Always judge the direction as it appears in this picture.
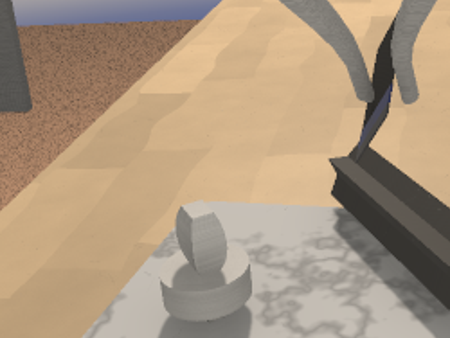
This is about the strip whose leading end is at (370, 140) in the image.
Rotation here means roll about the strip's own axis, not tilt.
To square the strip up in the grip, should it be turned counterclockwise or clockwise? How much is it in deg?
Counterclockwise, 27 degrees

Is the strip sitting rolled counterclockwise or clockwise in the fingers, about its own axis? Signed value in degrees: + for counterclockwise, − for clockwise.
-27
